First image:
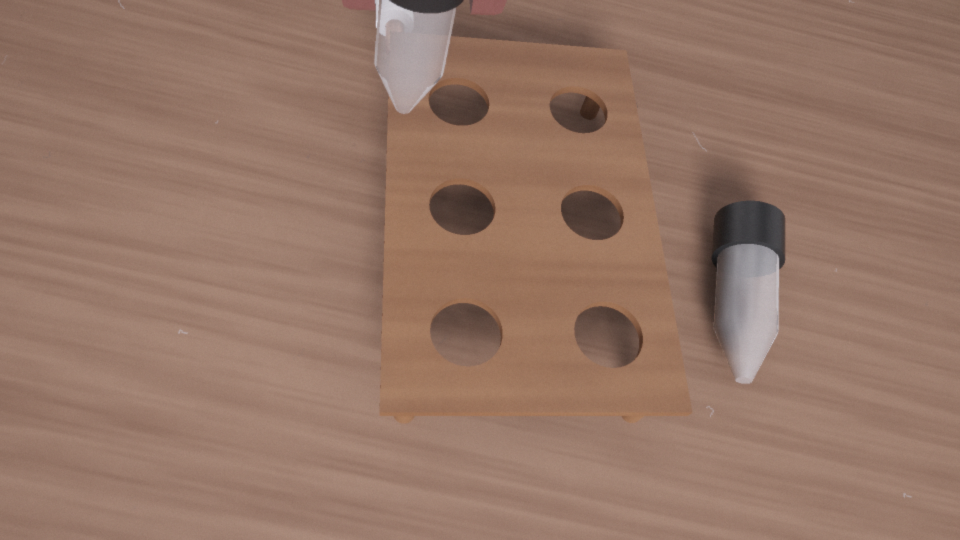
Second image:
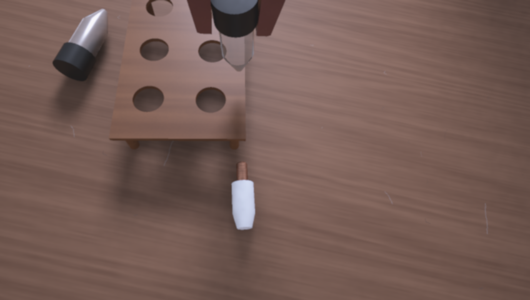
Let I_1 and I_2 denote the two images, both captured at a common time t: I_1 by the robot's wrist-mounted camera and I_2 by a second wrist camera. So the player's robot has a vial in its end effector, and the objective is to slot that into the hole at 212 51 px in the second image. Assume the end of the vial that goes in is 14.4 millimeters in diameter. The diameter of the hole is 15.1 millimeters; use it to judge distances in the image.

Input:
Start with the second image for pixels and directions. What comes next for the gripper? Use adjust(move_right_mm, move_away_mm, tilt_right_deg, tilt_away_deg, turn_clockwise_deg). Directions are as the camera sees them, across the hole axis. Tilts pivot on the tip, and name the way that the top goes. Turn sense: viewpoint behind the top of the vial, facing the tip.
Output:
adjust(-13.1, 19.3, 3, 3, 0)
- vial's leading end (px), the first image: (403, 107)
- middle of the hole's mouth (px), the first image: (462, 206)
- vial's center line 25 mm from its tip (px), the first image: (416, 15)
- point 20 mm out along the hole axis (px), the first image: (474, 152)
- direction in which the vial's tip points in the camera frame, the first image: [-0.19, 0.50, 0.84]
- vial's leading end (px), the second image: (238, 68)
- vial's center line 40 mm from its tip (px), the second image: (234, 5)
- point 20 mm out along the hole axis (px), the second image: (209, 22)
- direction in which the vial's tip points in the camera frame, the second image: [-0.03, 0.33, 0.94]
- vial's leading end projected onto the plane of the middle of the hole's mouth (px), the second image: (238, 80)
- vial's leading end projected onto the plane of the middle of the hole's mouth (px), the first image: (401, 135)
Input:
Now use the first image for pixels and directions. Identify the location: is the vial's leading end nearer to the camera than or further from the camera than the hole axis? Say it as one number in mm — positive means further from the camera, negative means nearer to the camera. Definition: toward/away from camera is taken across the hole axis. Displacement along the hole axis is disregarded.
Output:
16.9
